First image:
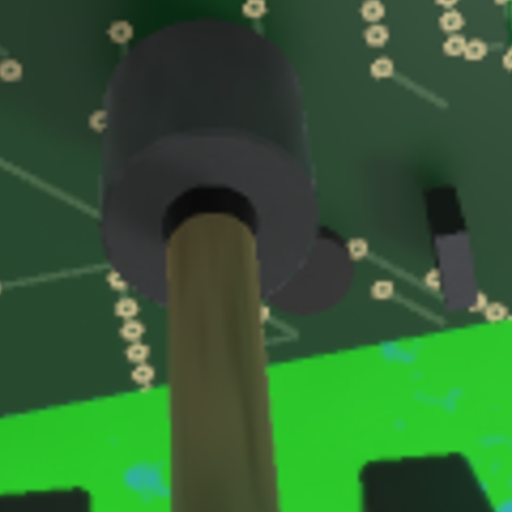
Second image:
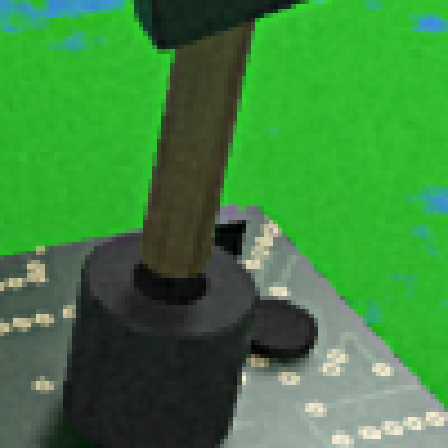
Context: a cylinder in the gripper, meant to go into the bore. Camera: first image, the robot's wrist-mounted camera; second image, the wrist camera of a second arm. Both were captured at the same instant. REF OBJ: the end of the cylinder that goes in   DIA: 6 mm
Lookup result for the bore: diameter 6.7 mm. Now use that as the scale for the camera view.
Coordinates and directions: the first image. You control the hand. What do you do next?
It's lined up and straight, so slide it straight in.
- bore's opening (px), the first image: (210, 225)
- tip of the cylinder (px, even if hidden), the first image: (211, 243)
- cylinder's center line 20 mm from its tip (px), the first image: (223, 473)
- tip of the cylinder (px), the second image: (172, 262)
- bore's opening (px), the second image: (170, 280)
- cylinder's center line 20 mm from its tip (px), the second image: (207, 71)
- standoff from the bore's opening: 2 mm
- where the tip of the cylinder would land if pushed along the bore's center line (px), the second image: (169, 281)
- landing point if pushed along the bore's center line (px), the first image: (210, 224)
